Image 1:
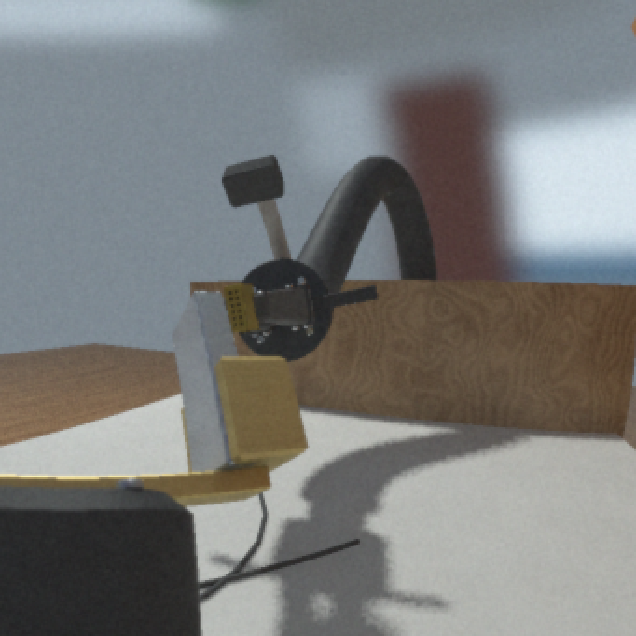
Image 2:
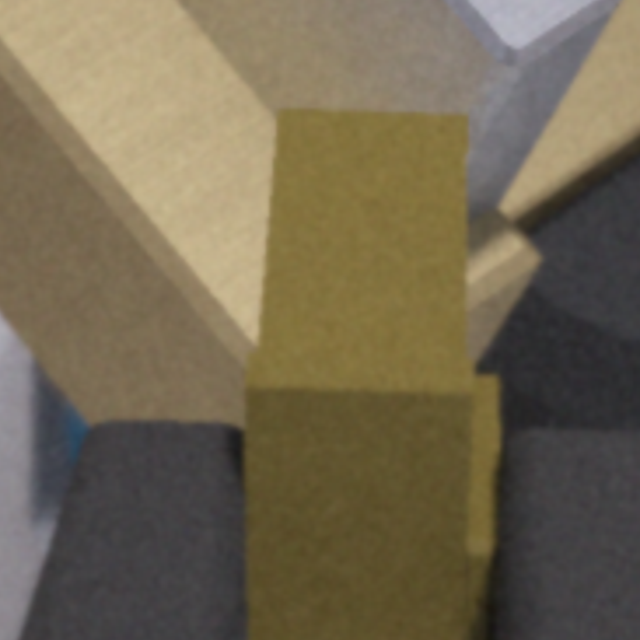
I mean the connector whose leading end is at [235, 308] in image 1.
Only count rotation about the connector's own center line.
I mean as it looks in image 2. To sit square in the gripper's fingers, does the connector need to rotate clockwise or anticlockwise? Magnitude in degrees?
0°
